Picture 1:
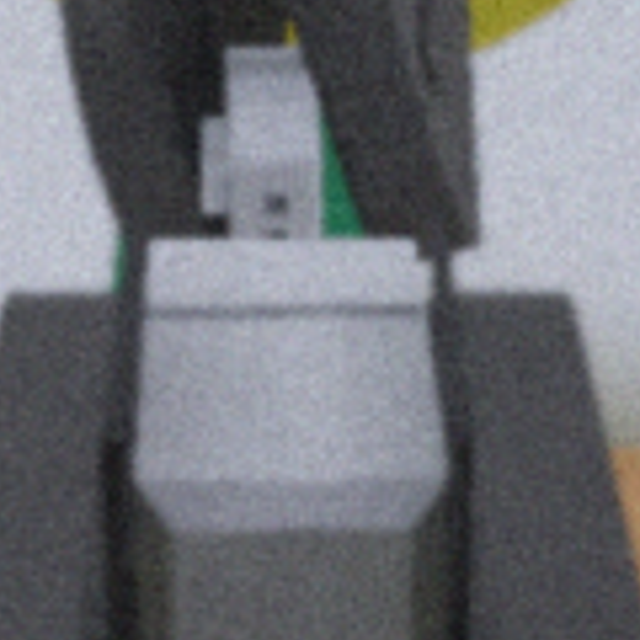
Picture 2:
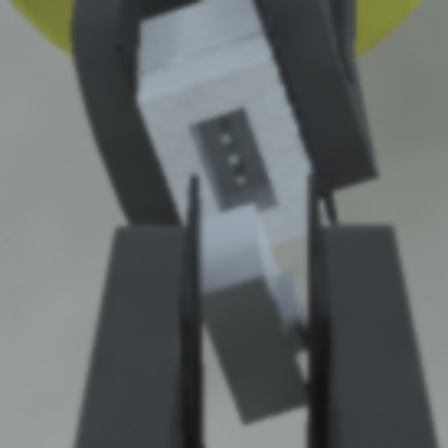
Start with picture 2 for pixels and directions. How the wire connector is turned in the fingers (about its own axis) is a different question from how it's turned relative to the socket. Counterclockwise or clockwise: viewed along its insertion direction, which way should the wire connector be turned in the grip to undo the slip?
It should be turned clockwise in the grip.
